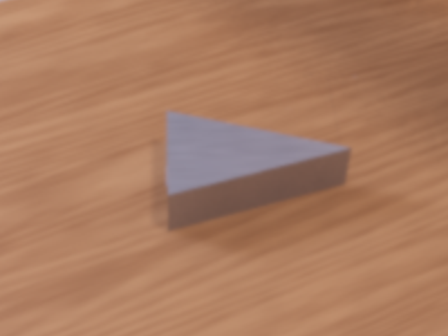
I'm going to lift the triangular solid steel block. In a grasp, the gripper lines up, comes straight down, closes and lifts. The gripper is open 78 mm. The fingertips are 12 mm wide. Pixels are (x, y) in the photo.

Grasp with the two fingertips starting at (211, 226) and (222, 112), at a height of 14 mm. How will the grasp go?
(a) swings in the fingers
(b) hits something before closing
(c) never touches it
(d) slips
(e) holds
e
